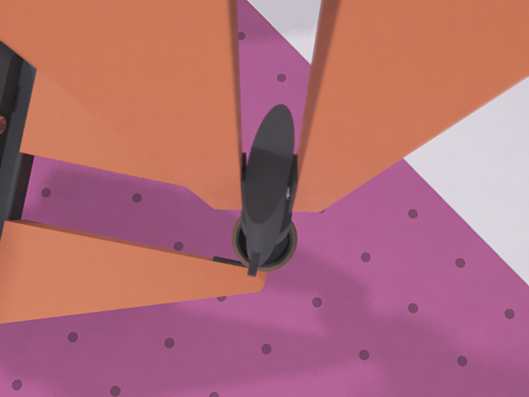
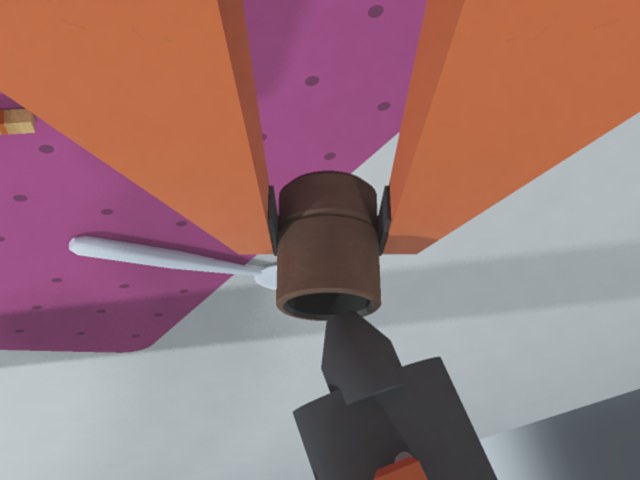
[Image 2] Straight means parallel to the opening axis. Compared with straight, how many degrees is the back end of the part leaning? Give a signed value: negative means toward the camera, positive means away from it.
-4°
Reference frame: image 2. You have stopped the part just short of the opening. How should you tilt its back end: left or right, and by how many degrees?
Left, 20°
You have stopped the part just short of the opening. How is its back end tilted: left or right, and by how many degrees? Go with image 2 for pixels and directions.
Right, 20°
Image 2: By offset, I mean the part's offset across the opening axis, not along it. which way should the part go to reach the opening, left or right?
left
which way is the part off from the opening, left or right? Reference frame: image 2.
right
